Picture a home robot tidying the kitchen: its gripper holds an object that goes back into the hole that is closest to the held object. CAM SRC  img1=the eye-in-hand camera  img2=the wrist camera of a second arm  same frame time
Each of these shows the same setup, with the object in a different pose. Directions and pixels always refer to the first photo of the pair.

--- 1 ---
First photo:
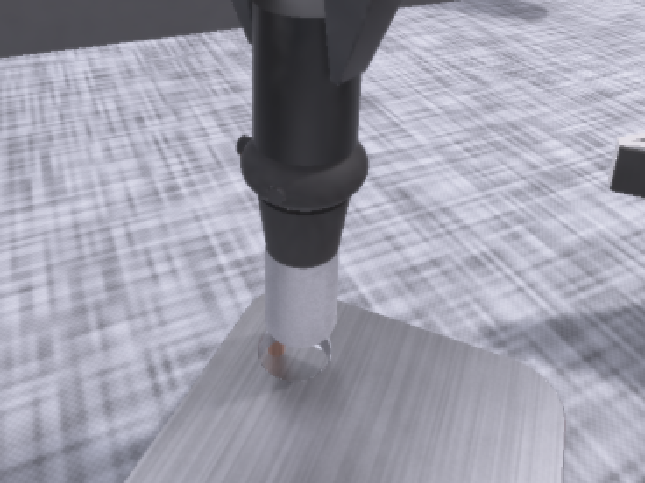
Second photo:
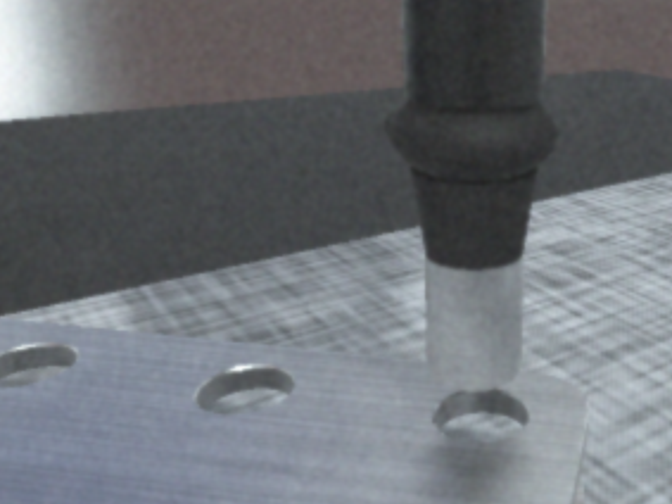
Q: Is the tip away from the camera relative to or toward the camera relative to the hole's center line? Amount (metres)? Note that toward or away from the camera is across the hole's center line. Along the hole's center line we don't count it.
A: toward, 0.0015 m
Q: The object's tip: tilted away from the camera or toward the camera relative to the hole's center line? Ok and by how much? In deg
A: 0 deg
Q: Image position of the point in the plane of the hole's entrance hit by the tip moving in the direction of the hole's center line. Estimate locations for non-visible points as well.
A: (299, 353)

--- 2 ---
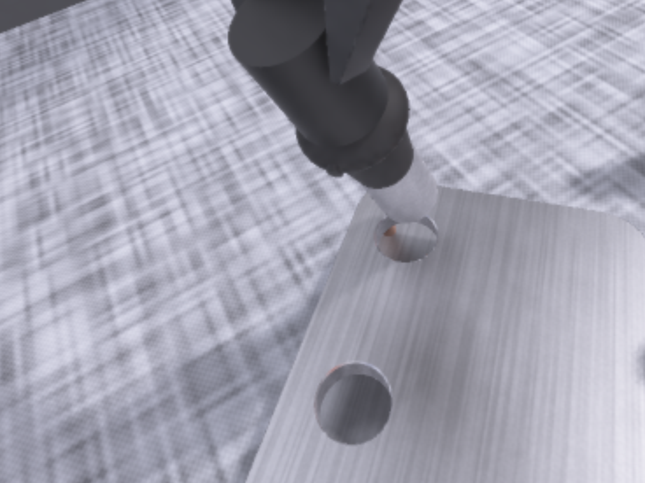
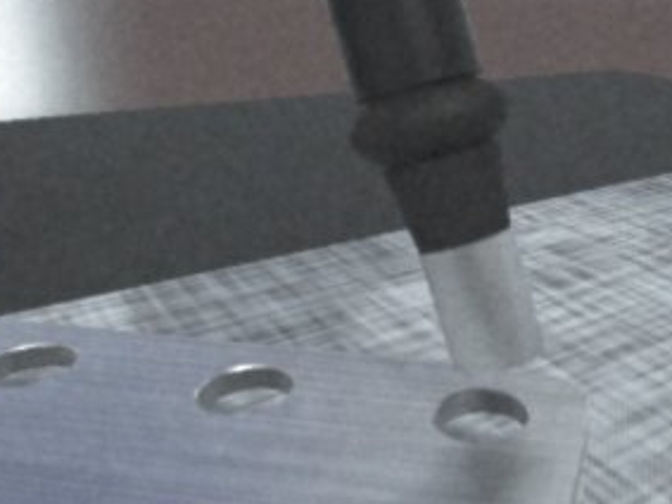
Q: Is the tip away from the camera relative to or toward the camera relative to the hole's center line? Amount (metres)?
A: away, 0.0030 m
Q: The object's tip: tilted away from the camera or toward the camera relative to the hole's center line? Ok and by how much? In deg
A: away, 15 deg
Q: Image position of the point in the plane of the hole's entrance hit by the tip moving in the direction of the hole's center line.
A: (414, 224)

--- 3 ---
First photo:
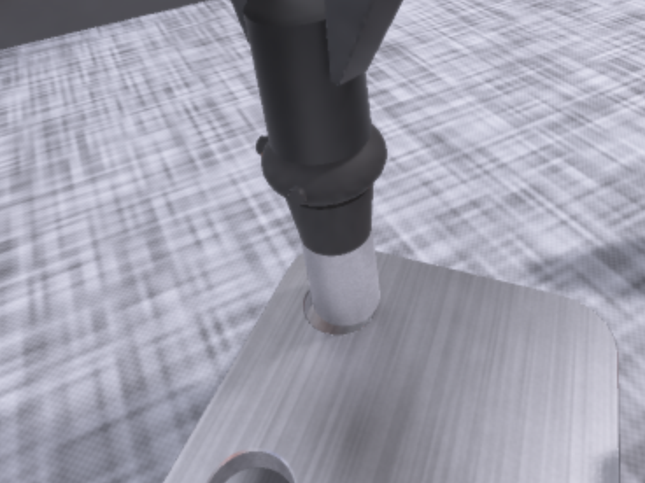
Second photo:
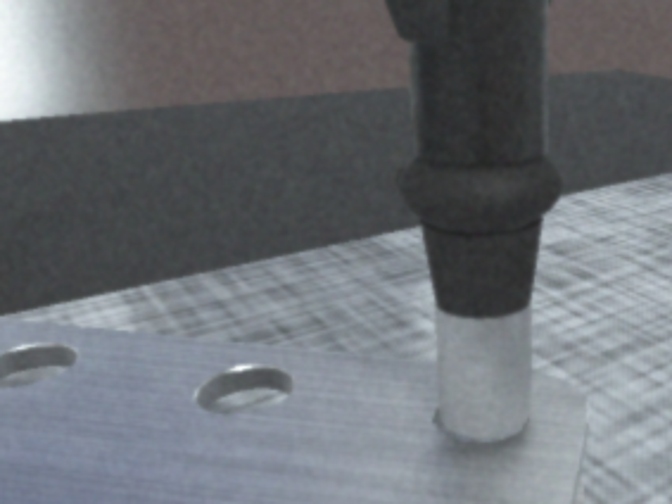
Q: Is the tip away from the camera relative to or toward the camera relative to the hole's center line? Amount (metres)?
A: away, 0.0005 m
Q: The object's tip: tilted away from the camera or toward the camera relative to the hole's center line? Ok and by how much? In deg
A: away, 1 deg
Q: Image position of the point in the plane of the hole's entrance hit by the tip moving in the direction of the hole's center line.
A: (346, 301)
